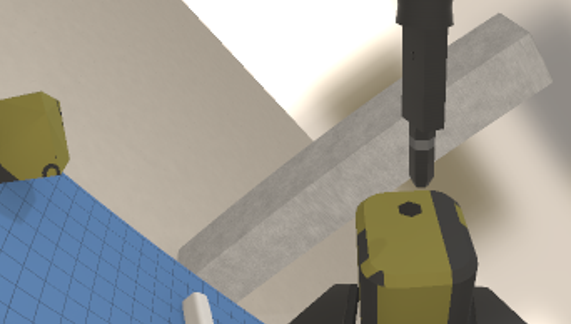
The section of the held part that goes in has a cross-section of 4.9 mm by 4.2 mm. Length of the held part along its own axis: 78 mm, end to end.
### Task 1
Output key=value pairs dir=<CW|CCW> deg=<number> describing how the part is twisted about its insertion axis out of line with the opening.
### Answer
dir=CCW deg=19
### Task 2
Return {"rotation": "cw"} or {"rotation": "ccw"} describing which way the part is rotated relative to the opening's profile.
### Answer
{"rotation": "ccw"}
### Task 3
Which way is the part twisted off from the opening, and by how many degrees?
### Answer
Counterclockwise, 19°
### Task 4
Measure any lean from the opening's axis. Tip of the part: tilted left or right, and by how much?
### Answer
Right by 2°
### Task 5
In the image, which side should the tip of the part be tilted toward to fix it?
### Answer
Left
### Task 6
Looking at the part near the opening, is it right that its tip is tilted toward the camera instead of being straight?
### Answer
Yes
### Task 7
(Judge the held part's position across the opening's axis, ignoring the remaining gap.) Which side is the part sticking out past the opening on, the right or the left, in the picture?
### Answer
right
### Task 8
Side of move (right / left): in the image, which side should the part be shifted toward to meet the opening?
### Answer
Left
